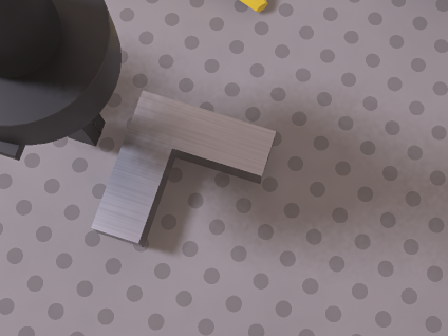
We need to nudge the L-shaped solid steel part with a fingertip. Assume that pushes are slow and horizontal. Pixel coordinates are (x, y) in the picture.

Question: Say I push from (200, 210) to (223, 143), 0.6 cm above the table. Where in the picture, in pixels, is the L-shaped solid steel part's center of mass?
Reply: (174, 159)

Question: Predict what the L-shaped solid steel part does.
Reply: It slides, and turns counterclockwise by about 20° (seen from above).
